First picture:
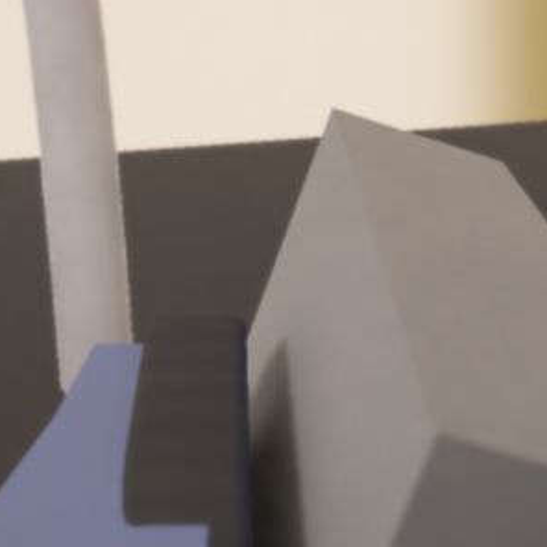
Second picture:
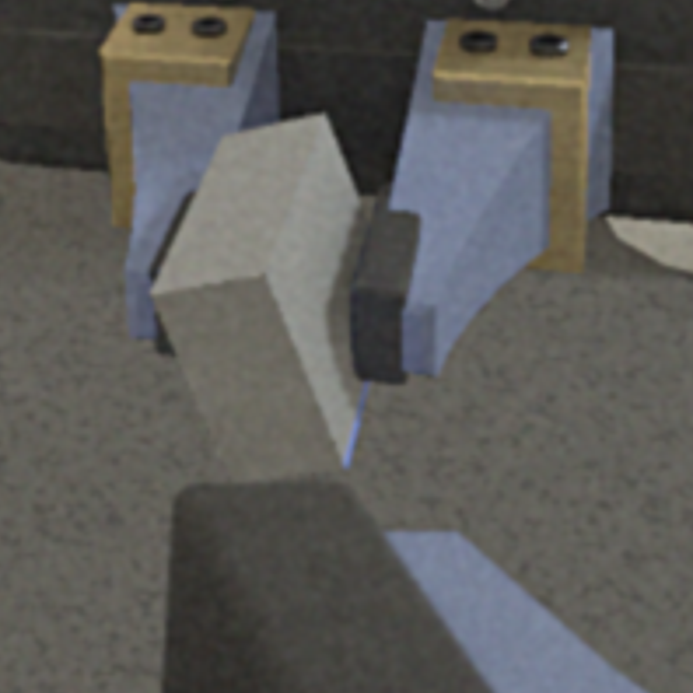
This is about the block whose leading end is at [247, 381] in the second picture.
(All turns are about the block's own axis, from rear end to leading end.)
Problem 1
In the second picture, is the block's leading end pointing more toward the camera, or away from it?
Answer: Toward
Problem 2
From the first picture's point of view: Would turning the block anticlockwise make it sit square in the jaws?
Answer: Yes
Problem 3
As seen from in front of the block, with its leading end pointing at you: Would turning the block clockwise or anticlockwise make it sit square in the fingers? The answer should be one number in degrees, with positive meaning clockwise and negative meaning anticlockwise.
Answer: 18.4
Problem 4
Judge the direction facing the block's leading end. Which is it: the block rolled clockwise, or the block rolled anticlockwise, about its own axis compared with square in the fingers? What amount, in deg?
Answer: Anticlockwise, 18.4°
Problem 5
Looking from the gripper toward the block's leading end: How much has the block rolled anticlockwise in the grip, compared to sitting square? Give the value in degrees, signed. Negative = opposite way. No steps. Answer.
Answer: -18.4
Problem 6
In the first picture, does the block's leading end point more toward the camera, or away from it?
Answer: Away
